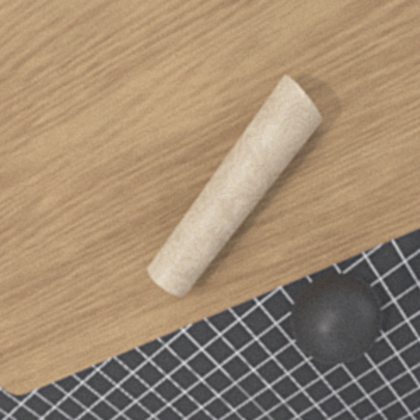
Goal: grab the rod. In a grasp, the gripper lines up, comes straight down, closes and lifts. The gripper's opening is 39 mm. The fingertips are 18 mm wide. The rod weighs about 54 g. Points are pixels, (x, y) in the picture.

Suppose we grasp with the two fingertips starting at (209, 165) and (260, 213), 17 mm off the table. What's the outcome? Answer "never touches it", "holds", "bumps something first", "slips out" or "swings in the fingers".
holds
